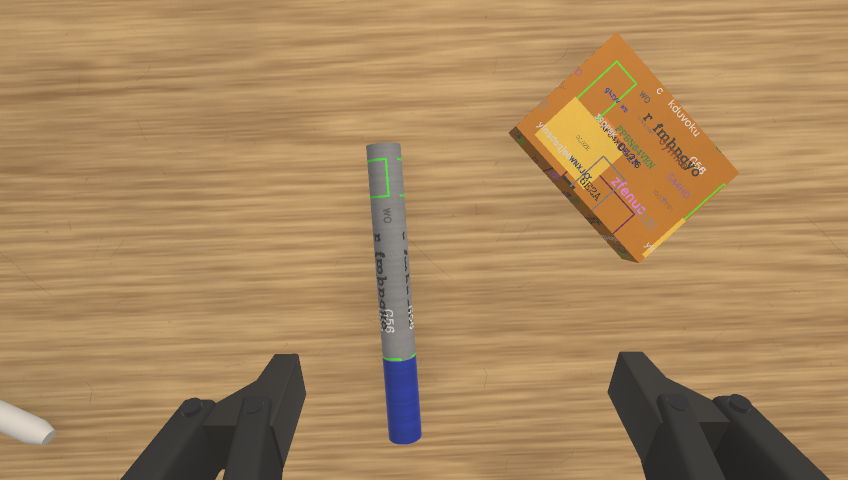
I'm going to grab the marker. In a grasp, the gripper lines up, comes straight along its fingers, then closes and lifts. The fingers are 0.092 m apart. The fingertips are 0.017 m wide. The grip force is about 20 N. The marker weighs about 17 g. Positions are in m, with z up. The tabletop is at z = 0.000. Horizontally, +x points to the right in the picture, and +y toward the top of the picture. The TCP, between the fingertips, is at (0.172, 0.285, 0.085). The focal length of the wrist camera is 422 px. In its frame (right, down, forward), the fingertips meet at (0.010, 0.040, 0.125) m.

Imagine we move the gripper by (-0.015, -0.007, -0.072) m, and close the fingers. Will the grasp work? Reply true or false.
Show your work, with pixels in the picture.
Open fingertips: (315, 329) and (512, 327)
Their height above the table: 0.013 m
Way in: clear.
The fingers overlap it by 0.007 m from their tips.
Width at the pads: 0.015 m
Once gripped, the pads press on it about 15° from head-on.
Weight: about 17 g
Center of mass: (394, 294)
The pads can hold that.
Answer: true
